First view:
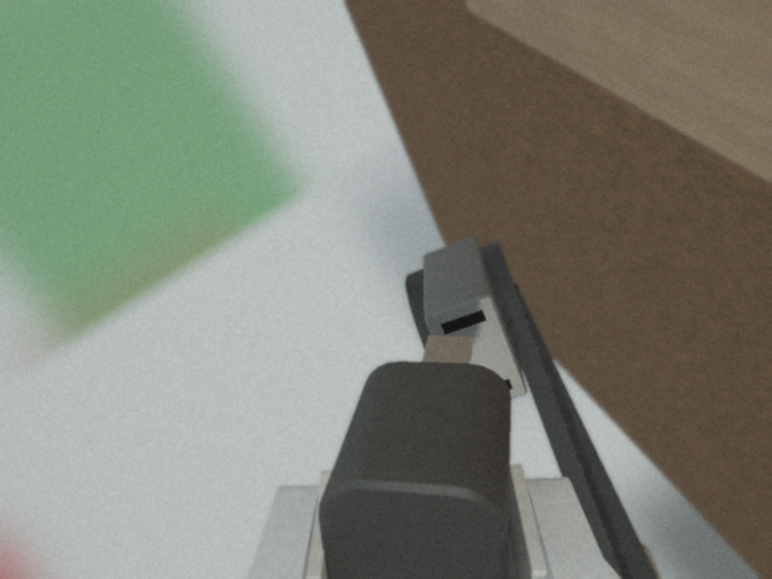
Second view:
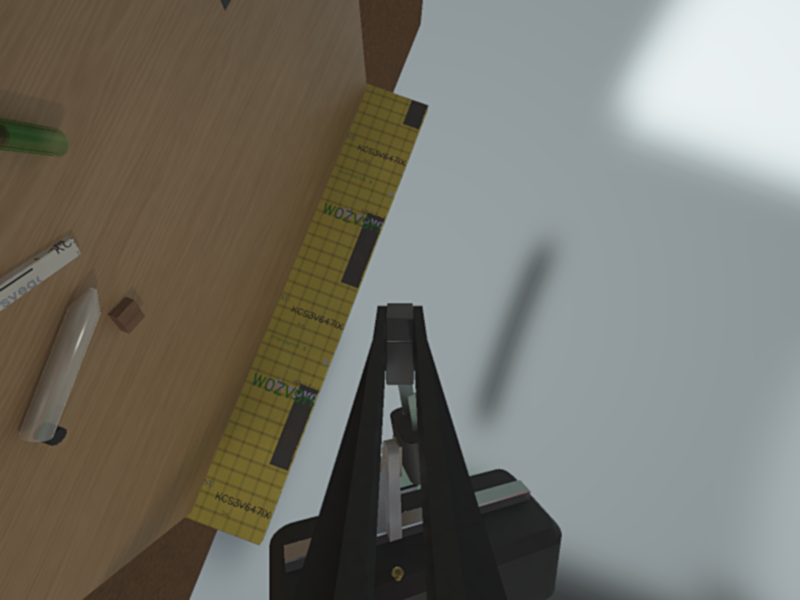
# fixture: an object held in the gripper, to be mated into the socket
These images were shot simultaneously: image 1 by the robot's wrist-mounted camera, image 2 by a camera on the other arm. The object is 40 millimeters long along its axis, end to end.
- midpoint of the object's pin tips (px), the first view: (451, 377)
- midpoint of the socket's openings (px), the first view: (477, 357)
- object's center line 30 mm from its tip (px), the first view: (426, 523)
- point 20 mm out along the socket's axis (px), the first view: (489, 430)
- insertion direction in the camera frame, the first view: [0.04, -0.39, 0.92]
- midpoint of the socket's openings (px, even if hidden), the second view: (399, 374)
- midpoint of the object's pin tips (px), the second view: (409, 385)
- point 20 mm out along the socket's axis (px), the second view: (399, 415)
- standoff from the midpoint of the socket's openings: 6.6 mm
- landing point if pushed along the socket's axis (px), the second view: (409, 372)
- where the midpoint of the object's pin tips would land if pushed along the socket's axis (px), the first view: (449, 356)
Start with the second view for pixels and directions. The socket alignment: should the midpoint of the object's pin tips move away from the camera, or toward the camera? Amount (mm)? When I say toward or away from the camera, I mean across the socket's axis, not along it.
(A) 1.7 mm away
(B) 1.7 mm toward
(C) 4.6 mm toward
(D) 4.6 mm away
B
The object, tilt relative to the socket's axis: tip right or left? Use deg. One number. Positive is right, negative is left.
-8
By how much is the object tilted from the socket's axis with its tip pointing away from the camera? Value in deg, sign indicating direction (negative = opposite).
-1
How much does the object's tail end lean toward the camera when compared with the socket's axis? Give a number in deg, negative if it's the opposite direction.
-1
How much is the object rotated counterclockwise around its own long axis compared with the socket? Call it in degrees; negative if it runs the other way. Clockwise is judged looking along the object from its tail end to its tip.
-19
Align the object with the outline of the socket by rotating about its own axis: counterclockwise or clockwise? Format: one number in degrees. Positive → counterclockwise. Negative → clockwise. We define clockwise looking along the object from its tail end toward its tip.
19
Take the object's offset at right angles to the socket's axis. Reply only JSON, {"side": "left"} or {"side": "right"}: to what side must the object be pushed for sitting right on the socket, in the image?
{"side": "left"}
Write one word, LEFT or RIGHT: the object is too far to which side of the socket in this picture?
RIGHT
